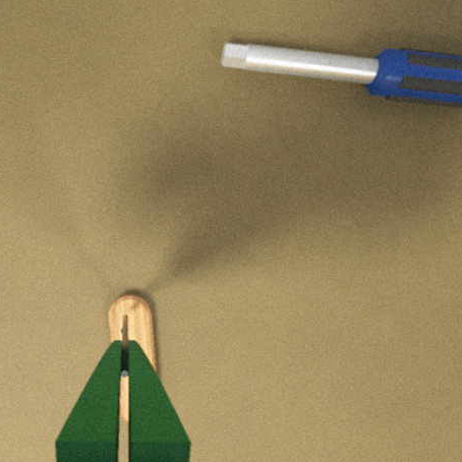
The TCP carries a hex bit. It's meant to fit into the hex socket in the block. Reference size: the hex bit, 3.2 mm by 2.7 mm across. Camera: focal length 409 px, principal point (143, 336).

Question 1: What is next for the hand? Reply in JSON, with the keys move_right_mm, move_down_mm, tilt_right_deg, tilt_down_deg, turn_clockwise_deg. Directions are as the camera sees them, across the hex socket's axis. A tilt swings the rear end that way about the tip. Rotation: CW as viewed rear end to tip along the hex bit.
{"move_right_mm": -0.9, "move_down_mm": 8.7, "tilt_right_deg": -1, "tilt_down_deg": -7, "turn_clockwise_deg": -6}

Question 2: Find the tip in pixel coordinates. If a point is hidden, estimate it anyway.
(125, 317)

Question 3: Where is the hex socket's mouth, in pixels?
(124, 331)

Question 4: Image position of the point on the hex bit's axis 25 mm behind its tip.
(125, 334)

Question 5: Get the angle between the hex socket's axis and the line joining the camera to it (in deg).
12.9

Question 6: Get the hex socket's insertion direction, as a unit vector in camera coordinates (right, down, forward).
[-0.01, -0.23, 0.97]

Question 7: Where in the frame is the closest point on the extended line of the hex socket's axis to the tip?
(123, 334)

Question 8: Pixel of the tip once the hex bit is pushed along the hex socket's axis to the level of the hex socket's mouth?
(125, 314)
